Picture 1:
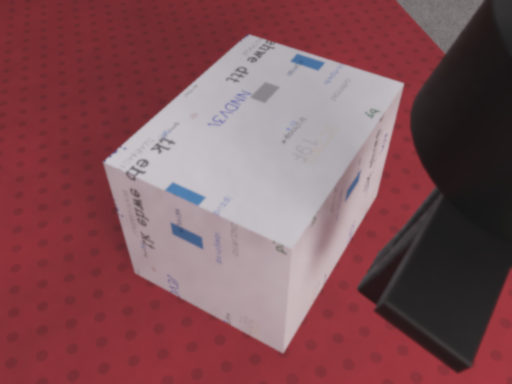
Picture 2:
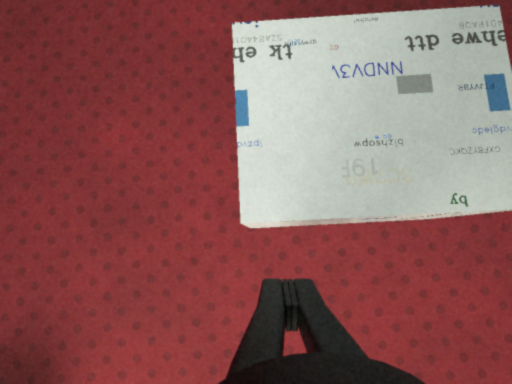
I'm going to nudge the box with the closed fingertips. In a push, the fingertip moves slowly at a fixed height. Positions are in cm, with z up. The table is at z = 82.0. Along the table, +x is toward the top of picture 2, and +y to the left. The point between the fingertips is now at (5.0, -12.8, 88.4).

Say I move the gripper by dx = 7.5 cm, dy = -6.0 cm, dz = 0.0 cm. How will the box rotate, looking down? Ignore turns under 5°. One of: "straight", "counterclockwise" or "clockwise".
counterclockwise

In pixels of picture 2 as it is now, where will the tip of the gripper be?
(407, 132)
